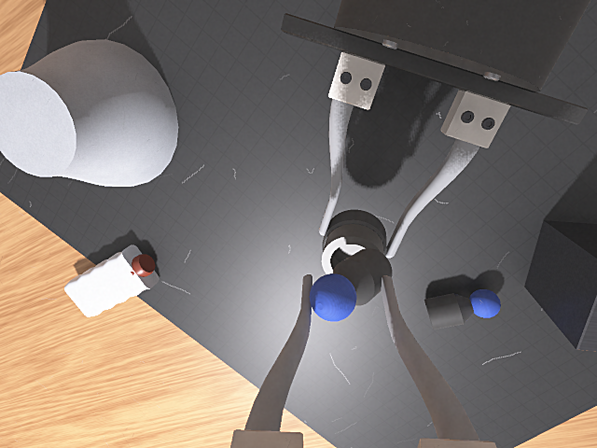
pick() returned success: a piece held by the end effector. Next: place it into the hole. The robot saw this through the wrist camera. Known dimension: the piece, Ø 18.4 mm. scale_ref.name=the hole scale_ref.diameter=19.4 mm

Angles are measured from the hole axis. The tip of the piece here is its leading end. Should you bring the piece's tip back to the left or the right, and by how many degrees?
The left, 25°

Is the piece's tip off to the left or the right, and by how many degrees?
The right, 25°

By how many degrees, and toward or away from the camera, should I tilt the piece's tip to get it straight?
13 degrees, toward the camera.

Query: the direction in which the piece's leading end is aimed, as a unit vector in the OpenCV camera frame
[0.59, -0.21, 0.78]

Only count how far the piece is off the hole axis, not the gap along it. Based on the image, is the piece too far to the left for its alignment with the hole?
No

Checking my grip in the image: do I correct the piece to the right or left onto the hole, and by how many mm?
Left, 8.6 mm

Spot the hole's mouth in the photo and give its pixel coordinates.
(352, 263)

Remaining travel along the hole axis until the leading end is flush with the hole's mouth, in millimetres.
4.2 mm

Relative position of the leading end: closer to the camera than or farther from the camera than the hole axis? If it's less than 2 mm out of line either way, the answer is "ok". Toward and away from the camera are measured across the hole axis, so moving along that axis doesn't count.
ok

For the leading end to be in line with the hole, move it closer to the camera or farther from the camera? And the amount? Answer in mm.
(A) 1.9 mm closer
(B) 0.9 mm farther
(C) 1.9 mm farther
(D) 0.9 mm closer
B

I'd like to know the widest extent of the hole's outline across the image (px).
44 px

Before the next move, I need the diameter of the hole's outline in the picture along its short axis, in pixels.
36 px

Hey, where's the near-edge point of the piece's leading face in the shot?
(375, 250)

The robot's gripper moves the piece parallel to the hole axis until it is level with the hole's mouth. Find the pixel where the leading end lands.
(372, 263)

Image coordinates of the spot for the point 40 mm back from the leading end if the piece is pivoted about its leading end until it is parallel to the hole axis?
(369, 340)

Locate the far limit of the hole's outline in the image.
(351, 280)

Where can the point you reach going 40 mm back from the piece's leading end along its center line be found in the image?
(320, 306)

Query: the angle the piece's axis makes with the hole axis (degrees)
28°
